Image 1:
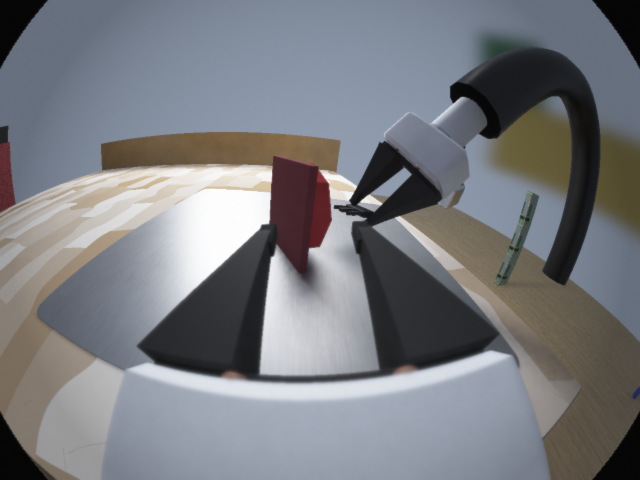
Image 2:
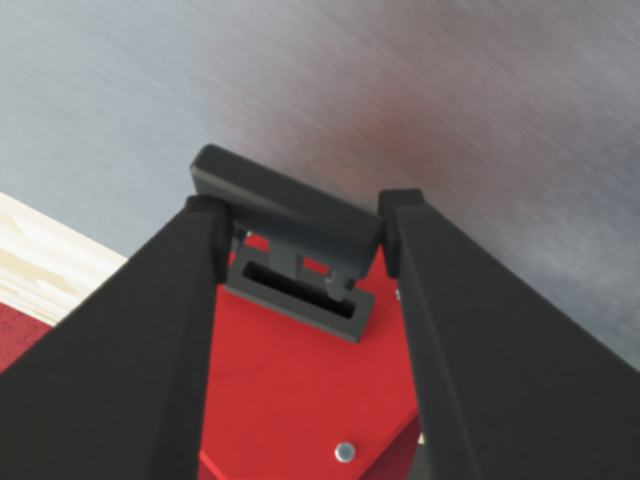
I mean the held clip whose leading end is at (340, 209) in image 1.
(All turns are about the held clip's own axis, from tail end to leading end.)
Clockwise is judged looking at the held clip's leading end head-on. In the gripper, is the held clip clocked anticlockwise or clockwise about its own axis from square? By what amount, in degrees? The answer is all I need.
27° anticlockwise
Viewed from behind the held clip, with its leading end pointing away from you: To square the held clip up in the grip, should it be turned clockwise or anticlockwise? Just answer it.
anticlockwise
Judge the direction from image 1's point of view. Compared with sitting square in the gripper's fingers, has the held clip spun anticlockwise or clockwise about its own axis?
anticlockwise
